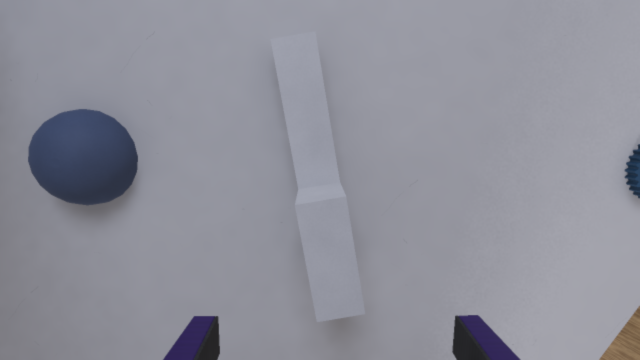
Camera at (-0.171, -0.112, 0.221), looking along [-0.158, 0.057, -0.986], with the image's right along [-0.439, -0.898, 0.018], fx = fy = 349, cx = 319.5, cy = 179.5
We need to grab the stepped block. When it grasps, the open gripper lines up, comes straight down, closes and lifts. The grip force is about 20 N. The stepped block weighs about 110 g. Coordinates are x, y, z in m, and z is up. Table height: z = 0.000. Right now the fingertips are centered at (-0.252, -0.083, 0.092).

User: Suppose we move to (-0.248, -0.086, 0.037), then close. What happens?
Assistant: It's held firmly, and lifts cleanly.

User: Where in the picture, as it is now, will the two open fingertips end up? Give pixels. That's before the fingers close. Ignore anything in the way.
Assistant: (246, 266) and (416, 266)

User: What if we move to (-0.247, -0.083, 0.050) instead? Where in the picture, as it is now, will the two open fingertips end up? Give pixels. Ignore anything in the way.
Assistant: (236, 277) and (417, 277)
